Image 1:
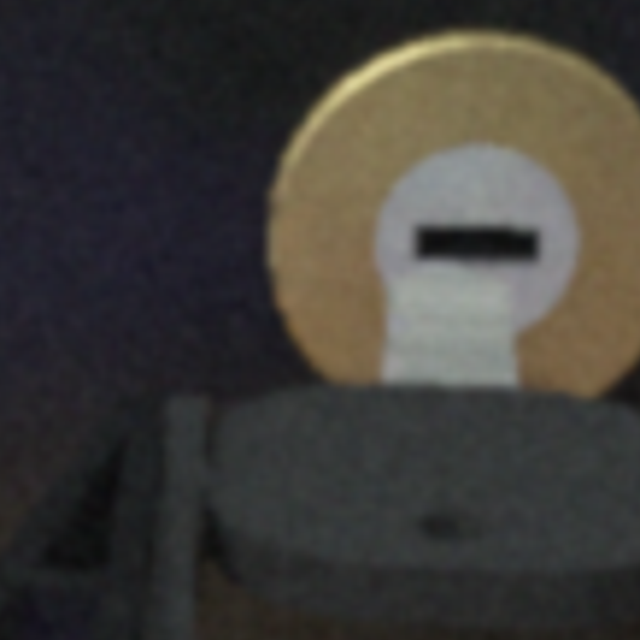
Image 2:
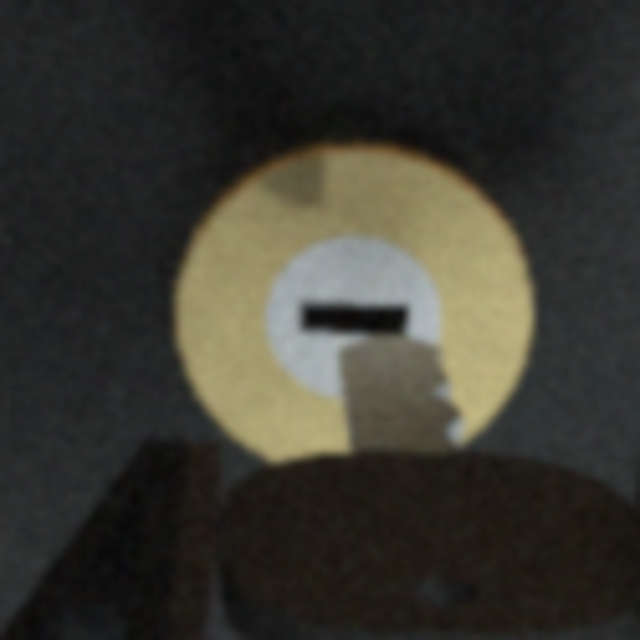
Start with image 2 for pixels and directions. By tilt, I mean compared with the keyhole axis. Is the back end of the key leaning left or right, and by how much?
Right, 2°

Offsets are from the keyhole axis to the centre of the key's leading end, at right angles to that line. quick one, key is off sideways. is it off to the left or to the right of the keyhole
to the right
